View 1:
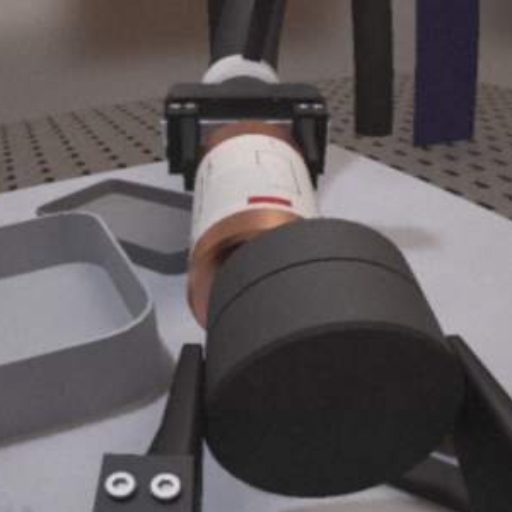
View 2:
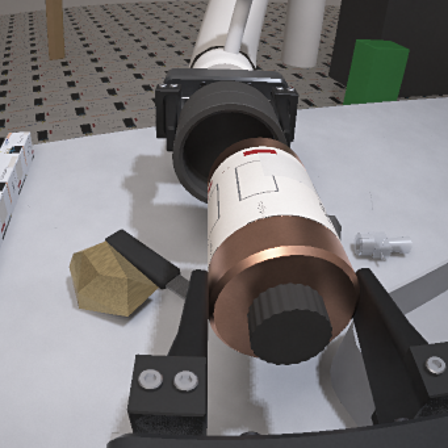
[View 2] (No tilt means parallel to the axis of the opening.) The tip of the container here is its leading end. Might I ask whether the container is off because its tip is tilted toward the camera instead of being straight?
No

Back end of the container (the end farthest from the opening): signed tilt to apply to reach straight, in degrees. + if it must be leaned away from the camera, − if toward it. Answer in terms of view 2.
3°

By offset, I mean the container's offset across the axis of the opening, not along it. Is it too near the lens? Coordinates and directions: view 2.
No

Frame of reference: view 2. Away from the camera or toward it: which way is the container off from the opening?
away

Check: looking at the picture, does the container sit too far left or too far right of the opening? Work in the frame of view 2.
Too far right
